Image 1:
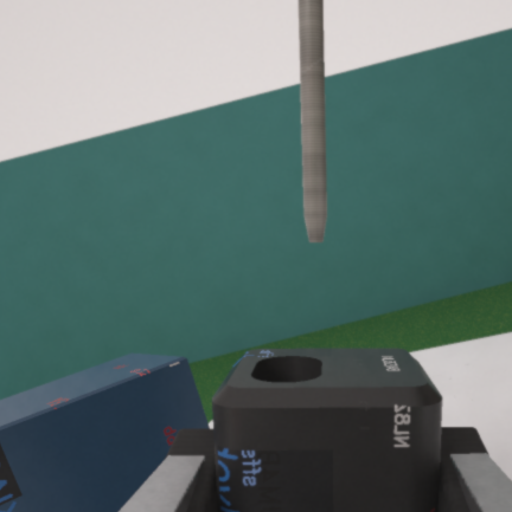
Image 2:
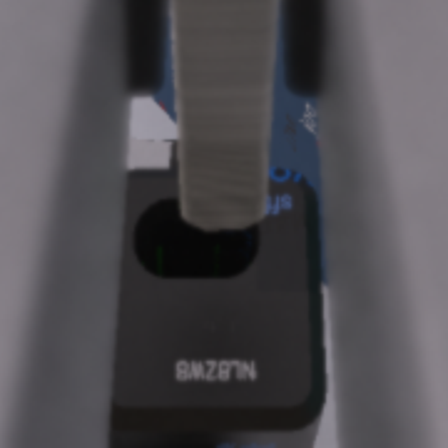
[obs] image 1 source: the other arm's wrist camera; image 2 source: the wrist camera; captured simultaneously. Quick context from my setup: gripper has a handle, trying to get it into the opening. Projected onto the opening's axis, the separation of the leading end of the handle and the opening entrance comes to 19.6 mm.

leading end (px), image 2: (223, 220)
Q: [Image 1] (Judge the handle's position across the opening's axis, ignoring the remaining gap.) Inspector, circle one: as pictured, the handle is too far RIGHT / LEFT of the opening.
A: Right
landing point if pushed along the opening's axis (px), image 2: (221, 273)
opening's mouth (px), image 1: (288, 368)
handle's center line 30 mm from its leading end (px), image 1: (311, 28)
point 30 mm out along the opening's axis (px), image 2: (197, 151)
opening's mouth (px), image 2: (196, 237)
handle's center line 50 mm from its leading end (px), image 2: (224, 34)
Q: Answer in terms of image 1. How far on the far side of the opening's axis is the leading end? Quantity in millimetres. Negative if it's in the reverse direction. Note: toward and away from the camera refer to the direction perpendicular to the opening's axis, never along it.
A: 3.4
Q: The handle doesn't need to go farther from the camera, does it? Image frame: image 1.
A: No, it doesn't.
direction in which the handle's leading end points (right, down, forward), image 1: [0.02, 0.96, 0.26]
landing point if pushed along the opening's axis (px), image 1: (317, 362)
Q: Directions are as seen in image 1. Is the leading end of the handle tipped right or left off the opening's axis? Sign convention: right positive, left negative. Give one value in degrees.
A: 1
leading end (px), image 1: (316, 241)
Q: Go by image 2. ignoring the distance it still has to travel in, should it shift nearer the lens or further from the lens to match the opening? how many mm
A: further from the lens, 4.6 mm
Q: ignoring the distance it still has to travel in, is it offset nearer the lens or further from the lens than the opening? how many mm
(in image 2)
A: nearer the lens, 4.6 mm
